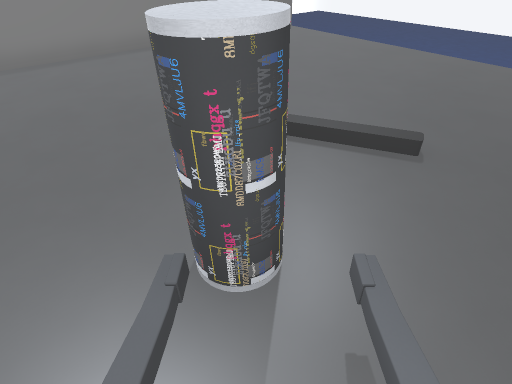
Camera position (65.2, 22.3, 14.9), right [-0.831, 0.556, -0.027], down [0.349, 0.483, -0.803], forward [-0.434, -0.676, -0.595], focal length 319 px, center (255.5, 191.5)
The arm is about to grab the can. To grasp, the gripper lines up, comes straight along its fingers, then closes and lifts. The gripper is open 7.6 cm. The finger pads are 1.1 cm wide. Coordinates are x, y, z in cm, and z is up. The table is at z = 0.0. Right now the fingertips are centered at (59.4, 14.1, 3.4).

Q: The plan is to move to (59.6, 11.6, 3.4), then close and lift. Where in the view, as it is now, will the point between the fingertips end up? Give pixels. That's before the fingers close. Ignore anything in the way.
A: (235, 235)

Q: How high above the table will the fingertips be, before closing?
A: 3.4 cm

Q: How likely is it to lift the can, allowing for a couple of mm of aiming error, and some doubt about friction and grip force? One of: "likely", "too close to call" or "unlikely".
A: unlikely

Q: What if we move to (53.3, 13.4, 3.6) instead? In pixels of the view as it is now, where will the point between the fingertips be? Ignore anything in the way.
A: (349, 203)
